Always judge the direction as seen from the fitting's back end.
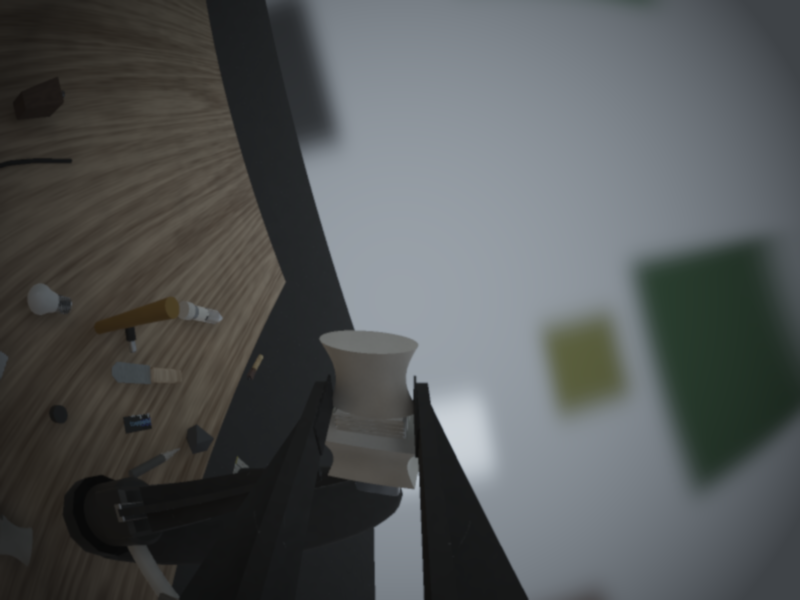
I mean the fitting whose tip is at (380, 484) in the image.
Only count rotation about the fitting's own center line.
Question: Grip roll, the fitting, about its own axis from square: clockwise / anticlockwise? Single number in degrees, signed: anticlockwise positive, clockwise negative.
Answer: -10

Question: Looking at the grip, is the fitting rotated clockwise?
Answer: Yes
